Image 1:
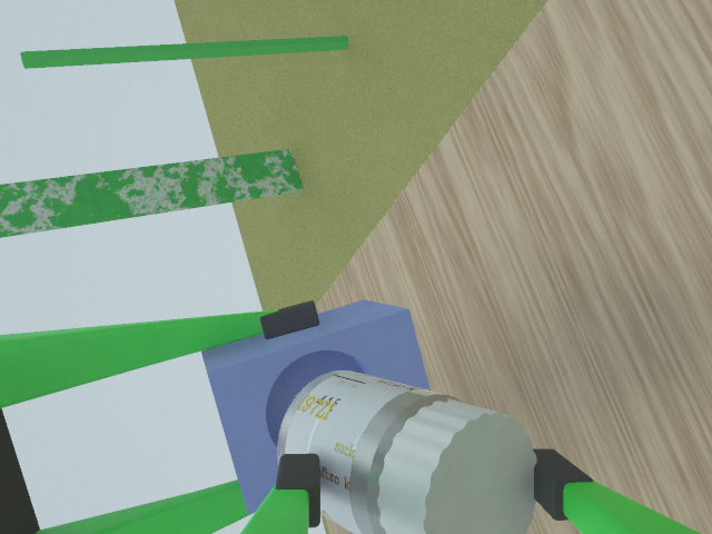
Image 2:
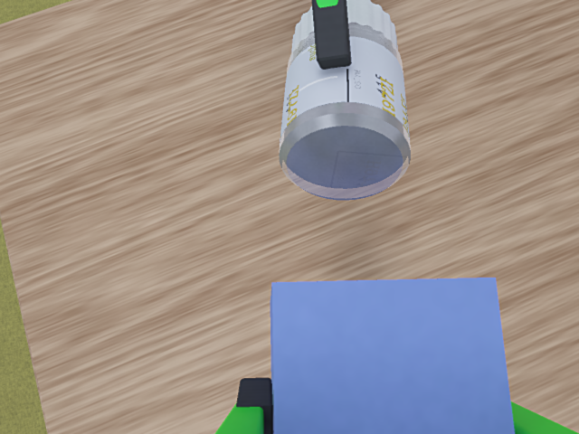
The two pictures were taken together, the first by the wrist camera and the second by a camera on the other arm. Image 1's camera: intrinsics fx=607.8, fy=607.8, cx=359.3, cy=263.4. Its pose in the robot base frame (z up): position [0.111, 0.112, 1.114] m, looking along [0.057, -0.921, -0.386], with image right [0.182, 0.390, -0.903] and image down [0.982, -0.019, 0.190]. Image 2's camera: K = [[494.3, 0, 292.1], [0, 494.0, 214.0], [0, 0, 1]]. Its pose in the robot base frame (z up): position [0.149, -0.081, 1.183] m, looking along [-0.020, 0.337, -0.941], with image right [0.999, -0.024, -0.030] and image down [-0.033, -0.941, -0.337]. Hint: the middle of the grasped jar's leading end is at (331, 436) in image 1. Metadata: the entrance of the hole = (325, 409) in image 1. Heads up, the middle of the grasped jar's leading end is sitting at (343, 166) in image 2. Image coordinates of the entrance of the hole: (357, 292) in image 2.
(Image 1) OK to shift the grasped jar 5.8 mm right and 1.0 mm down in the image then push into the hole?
Not yet. Swing the grasped jar's tail end 21 deg left, pivoting on its leading end. Then make that move, and push it straight in.
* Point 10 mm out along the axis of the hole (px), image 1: (333, 418)
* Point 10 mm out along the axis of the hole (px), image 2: (354, 252)
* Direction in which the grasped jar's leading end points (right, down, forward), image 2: [-0.06, 0.83, -0.56]
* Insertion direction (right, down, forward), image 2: [0.03, 0.97, -0.23]
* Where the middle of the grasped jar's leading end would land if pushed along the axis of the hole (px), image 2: (350, 290)
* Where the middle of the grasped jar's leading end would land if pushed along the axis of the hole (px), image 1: (306, 407)
